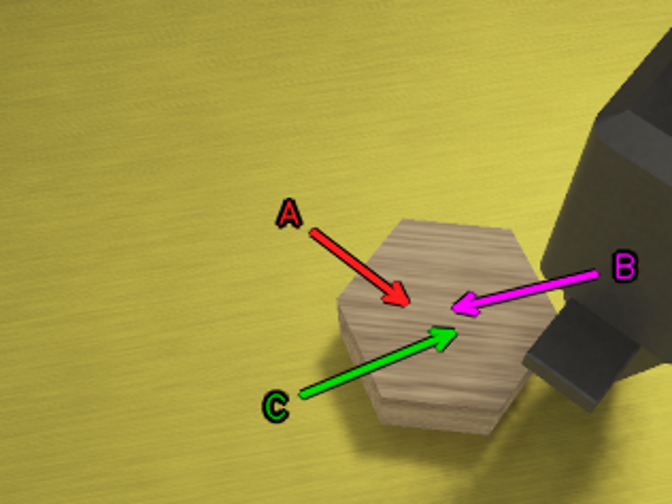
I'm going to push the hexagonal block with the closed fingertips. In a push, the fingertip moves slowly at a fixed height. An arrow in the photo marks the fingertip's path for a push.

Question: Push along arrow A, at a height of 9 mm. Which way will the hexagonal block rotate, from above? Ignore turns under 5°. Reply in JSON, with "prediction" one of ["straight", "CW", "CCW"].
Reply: {"prediction": "straight"}
